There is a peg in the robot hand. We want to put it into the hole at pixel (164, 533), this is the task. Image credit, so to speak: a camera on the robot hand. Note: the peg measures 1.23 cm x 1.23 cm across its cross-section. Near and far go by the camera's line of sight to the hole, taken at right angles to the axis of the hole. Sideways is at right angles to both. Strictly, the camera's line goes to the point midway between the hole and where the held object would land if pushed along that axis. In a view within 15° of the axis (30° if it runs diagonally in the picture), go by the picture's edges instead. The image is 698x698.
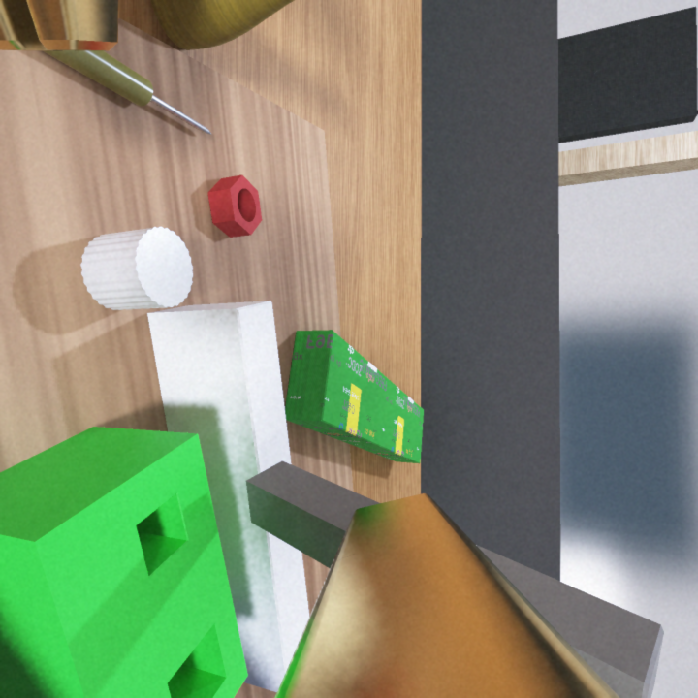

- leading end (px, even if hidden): [265, 490]
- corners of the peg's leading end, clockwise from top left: [246, 480], [279, 462], [282, 498], [251, 518]
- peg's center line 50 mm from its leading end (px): [429, 573]
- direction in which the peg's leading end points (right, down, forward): [-0.76, -0.16, 0.63]
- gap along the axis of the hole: 11.2 mm
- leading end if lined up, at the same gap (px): [204, 540]
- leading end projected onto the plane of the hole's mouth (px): [230, 486]
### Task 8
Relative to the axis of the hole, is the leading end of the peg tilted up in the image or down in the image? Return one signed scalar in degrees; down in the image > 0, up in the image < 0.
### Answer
-15
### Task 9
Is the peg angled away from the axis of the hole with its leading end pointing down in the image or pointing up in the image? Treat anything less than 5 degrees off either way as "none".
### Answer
up
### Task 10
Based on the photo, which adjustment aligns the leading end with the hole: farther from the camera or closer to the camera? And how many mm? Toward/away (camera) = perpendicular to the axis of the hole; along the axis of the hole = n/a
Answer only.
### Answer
closer, 21.7 mm
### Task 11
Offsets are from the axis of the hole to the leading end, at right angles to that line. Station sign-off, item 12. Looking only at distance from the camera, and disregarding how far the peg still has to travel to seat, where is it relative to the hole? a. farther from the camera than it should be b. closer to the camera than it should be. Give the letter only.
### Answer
a
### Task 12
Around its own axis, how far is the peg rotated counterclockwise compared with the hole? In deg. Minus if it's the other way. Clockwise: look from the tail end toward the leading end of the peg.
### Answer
0
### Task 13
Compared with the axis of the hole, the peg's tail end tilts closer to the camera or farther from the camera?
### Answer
closer
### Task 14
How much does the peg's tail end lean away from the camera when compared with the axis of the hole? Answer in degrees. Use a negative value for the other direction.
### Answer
-13
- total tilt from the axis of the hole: 20 degrees
